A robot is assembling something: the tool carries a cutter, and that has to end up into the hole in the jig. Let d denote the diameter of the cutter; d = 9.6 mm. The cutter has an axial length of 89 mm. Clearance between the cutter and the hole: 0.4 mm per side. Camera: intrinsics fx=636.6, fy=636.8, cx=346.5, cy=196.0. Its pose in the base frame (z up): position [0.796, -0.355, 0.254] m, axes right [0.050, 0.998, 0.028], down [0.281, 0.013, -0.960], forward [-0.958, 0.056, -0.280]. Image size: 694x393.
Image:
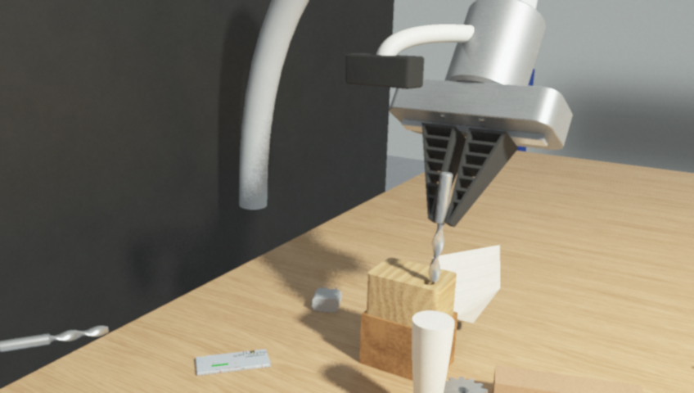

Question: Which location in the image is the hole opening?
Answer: (428, 282)
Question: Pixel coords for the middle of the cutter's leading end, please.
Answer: (433, 279)
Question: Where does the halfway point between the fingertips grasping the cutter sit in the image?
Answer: (441, 222)
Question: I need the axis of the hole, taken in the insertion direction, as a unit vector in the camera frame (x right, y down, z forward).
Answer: [-0.03, 0.96, 0.28]
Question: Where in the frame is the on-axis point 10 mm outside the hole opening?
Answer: (429, 271)
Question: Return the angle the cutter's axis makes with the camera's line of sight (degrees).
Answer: 68°
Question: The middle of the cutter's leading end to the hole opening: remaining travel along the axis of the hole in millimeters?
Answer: 2.9 mm
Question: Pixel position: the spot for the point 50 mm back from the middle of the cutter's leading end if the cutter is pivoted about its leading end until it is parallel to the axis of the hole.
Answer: (437, 221)
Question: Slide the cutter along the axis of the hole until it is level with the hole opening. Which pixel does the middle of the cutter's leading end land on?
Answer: (433, 283)
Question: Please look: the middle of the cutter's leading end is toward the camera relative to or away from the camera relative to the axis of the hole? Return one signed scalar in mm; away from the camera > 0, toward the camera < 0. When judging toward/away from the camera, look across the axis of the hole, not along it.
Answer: -0.4
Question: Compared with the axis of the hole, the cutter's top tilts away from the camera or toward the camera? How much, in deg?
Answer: Away, 2°
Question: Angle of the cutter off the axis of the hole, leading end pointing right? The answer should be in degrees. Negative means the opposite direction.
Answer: -3
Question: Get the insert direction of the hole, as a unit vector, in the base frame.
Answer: [0.00, 0.00, -1.00]
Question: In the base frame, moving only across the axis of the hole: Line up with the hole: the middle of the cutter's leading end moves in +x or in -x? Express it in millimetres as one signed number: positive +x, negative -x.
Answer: -1.2
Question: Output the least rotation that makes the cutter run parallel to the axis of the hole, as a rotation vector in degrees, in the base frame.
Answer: [3, 1, 0]
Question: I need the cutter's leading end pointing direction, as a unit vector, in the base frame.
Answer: [0.02, -0.05, -1.00]
